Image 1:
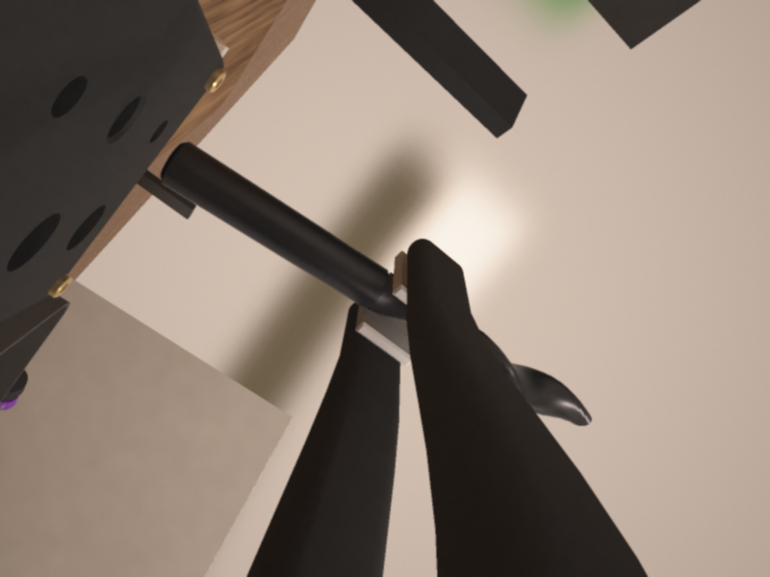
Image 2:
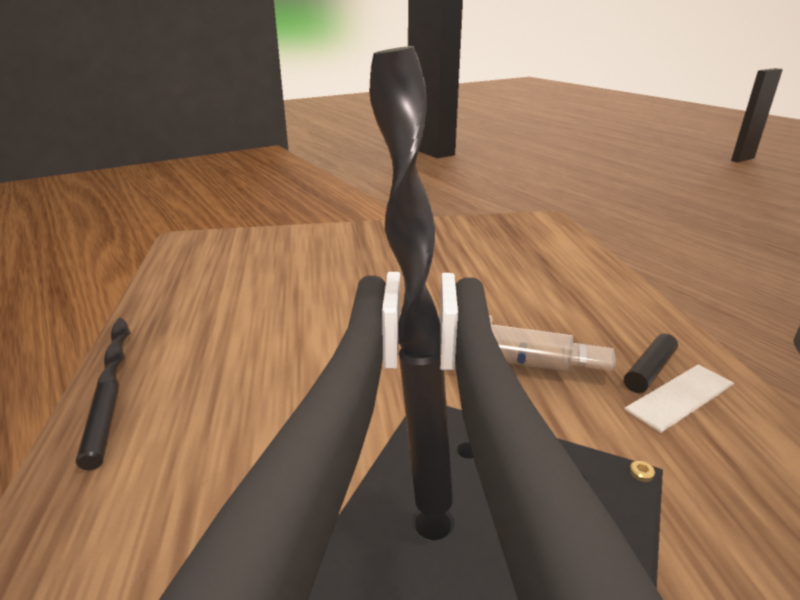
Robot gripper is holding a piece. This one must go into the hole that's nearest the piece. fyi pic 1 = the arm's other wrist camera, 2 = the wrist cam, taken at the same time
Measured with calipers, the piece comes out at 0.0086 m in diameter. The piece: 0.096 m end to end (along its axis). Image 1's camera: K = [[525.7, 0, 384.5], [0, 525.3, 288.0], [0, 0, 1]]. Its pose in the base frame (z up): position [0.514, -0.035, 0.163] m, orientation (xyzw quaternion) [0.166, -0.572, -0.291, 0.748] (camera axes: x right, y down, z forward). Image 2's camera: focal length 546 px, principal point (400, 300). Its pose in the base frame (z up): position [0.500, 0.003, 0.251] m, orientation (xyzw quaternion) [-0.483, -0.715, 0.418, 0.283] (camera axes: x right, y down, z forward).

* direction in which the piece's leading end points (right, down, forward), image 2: [0.09, 0.87, 0.48]
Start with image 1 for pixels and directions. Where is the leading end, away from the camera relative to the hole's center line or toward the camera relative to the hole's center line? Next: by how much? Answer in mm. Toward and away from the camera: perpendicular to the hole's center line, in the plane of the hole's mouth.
2.2 mm toward
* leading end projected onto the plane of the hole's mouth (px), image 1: (120, 121)
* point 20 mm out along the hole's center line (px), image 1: (227, 194)
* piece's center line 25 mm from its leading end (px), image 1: (297, 239)
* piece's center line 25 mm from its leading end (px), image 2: (426, 420)
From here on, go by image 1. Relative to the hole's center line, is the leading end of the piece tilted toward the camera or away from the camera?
away
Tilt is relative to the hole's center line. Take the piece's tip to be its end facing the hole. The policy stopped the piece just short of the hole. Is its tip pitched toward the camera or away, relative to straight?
Its tip is pitched away from the camera.
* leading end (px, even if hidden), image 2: (434, 502)
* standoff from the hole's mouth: 9.7 mm
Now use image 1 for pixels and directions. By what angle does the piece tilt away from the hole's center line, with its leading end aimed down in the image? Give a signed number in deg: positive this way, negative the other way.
5
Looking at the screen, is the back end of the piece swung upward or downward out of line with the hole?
upward
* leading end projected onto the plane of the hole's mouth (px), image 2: (432, 530)
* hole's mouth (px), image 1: (127, 119)
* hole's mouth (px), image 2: (433, 522)
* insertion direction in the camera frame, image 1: [-0.76, -0.58, -0.29]
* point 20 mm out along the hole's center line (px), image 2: (435, 462)
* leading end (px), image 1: (171, 160)
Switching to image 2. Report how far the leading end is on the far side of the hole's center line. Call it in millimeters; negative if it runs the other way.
-2.4
